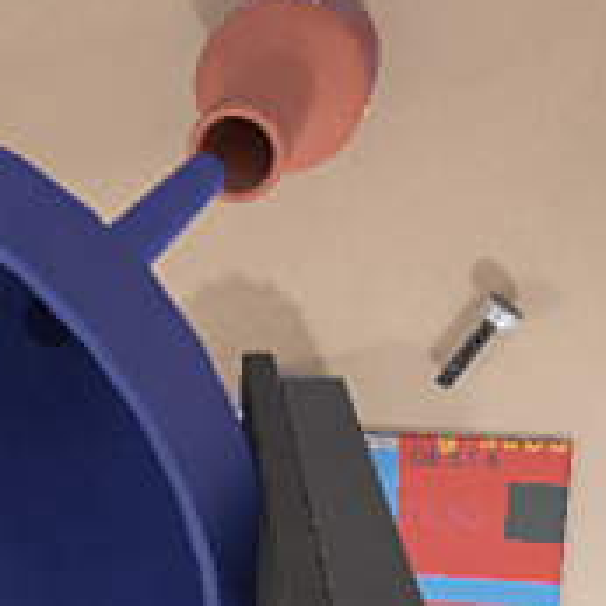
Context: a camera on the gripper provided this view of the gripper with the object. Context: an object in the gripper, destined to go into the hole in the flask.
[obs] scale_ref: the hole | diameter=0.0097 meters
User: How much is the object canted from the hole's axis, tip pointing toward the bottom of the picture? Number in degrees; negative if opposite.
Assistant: -2
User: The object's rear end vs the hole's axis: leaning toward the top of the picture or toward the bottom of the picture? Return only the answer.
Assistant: down
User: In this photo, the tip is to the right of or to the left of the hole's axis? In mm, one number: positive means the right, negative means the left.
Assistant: -2
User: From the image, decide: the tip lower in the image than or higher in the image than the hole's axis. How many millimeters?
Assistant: 0 mm
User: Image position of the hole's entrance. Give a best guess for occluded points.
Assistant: (235, 154)
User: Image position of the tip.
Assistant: (203, 175)
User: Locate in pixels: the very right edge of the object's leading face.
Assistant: (225, 176)
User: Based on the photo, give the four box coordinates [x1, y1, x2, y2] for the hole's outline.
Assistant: [196, 115, 274, 193]
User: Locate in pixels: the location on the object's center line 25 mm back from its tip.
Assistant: (132, 242)
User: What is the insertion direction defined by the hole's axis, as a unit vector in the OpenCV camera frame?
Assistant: [0.20, -0.40, 0.90]
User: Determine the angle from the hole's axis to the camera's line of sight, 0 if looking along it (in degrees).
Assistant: 16
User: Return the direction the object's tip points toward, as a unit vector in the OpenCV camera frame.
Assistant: [0.31, -0.42, 0.85]
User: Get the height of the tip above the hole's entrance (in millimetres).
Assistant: 10
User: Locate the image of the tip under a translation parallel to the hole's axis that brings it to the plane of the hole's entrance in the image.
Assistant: (217, 155)
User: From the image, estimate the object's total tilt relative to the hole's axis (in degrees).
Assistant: 7
